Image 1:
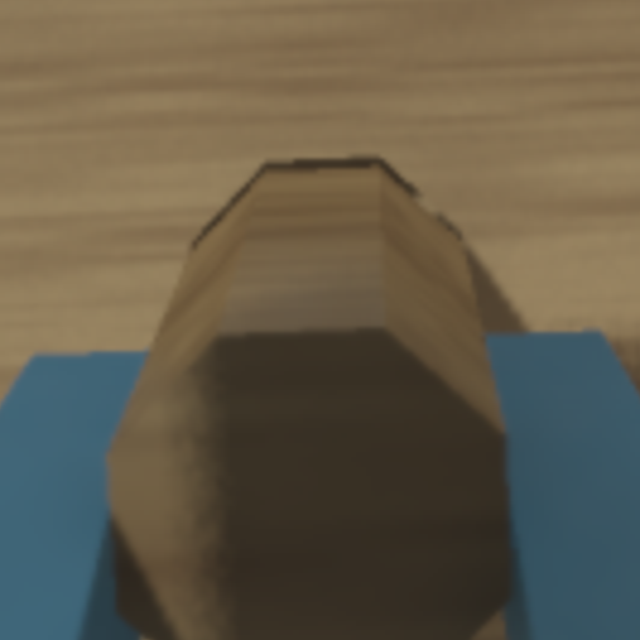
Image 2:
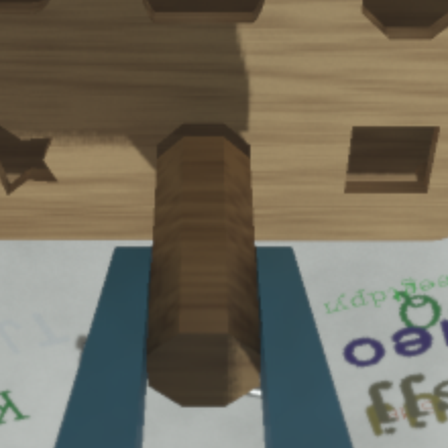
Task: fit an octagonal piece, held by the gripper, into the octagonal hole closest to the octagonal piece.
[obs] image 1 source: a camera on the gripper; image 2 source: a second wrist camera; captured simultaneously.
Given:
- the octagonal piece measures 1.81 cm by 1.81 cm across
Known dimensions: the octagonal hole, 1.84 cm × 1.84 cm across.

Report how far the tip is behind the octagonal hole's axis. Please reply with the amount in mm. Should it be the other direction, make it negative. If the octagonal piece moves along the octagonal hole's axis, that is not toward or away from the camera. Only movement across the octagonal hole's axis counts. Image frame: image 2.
0.0

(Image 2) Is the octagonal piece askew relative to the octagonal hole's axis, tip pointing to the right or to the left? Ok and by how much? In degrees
0°

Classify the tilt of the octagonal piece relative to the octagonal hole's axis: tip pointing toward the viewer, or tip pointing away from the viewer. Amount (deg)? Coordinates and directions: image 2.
0°

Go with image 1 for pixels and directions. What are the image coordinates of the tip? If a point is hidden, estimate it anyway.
(328, 304)

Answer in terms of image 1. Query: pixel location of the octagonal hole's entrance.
(329, 293)

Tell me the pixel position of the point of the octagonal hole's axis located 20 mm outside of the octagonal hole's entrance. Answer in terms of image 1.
(324, 357)

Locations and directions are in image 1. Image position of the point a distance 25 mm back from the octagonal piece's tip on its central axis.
(321, 394)

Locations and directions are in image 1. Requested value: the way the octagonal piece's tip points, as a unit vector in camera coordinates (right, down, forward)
[-0.01, -0.15, 0.99]

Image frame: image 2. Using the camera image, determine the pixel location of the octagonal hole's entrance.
(203, 160)

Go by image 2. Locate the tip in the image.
(203, 173)

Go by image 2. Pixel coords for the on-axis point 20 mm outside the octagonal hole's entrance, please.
(203, 227)

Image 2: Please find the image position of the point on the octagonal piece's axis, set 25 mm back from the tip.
(203, 262)

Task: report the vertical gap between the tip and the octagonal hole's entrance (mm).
4.2

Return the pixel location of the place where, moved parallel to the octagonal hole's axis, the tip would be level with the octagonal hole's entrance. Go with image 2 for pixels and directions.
(203, 160)

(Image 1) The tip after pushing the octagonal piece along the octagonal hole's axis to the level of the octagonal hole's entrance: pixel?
(329, 292)
